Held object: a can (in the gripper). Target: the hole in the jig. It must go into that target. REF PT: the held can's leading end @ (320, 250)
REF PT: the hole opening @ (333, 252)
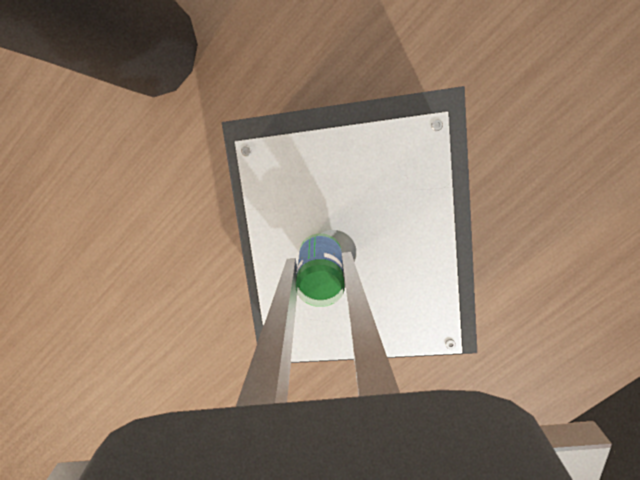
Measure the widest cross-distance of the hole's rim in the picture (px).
46

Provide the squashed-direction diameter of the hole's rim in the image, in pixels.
45

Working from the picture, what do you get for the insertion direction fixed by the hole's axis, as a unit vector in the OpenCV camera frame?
[0.12, -0.18, 0.98]

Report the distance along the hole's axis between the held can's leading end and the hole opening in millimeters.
Hard to tell from nearly end-on: probably 0 to 13 mm. A look from the side would help.

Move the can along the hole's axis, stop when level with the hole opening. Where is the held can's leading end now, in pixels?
(320, 249)

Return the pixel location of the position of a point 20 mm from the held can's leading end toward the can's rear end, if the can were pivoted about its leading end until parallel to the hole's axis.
(315, 259)

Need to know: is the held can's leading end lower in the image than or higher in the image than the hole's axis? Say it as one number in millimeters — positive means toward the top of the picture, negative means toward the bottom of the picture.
1.4

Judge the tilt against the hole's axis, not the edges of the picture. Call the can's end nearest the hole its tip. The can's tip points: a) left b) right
a

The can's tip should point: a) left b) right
b

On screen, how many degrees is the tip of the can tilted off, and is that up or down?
15°, up

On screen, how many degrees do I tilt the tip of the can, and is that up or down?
15°, down
